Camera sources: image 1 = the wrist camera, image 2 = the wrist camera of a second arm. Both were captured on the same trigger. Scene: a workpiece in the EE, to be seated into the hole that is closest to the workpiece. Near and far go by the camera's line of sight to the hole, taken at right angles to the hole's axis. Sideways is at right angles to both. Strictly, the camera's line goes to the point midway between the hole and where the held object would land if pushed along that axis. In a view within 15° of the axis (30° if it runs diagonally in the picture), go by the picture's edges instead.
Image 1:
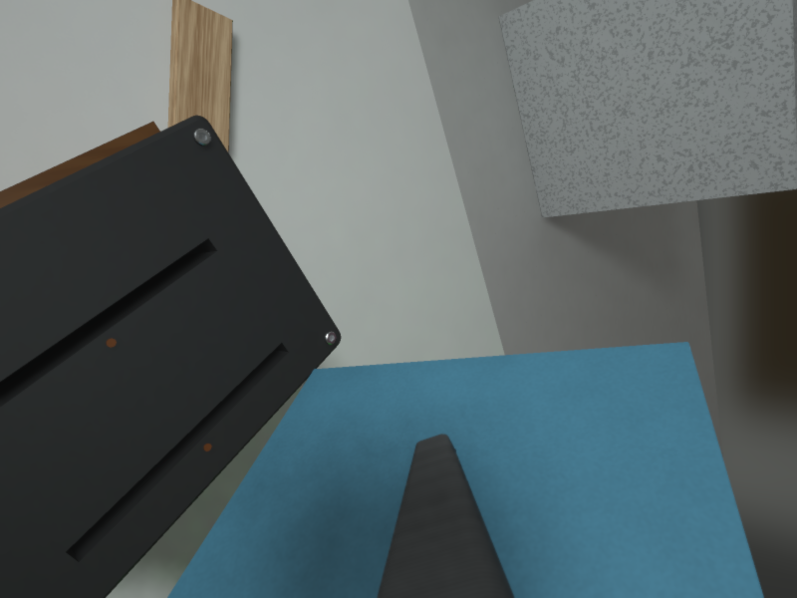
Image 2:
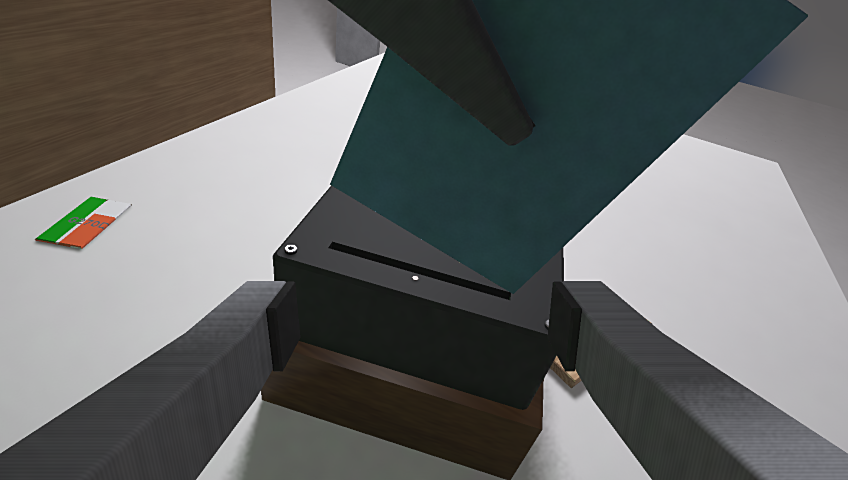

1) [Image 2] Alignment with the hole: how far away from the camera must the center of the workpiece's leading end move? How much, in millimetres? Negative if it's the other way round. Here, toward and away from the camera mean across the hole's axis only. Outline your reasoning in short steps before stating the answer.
Image 2: leading end at (424, 237), hole at (418, 270)
Image 1: leading end at (254, 472), hole at (196, 435)
Let g be the gap along the axis, d the offset away from image 2's camera, and s the offset to the right in image 2
s ≈ -0.2 mm
In image 2 it looks 10.6 mm out along the axis: 0.75 g + 0.67 d = 10.6
In image 1 it looks 16.2 mm out along the axis: 0.47 g - 0.87 d + 0.14 s = 16.2
Solving: g = 20.8 mm, d = -7.4 mm
=> +7.4
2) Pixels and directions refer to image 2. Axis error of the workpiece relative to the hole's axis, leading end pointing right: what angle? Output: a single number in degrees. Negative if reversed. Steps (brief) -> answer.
Leading end at (424, 237)
50 mm back along its center line: (513, 110)
If it were straight, that would be at (456, 80)
The difference has a component of 61.3 px right
At about 4.07 px/mm, that's 61.3 / 4.07 = 15.1 mm
Its back end leans asin(15.1 / 50) = 18° that way, so its leading end points left
=> -18
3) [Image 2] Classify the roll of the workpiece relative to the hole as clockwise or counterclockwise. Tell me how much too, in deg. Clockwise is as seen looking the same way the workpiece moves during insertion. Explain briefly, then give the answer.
Across its leading end, its midline runs from (332, 181) to (513, 290)
Matched to the hole, that would run from (330, 183) to (514, 288)
So it's rolled about 2° clockwise
=> Clockwise, 2°
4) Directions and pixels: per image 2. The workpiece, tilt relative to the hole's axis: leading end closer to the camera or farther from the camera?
Farther
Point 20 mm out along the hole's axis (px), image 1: (232, 454)
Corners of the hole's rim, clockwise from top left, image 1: (65, 552), (281, 342), (288, 352), (78, 562)
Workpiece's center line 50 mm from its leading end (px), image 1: (450, 483)
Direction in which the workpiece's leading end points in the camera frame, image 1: [-0.88, 0.14, 0.45]
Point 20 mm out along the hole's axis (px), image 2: (427, 226)
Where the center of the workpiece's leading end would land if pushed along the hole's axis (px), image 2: (415, 284)
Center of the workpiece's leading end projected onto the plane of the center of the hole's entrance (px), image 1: (214, 451)
